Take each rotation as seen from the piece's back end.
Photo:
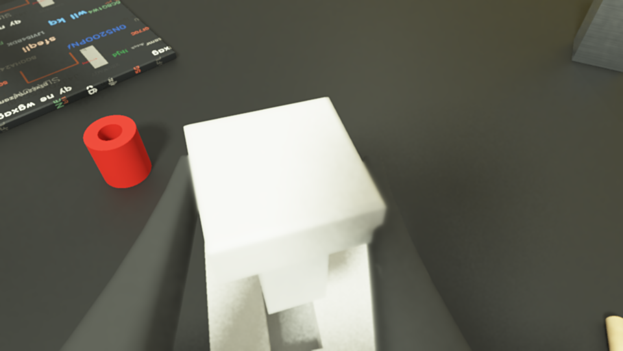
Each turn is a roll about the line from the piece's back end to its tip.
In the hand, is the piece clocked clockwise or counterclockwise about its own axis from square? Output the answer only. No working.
counterclockwise

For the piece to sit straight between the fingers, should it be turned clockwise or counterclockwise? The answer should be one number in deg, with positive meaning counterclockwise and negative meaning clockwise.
-18
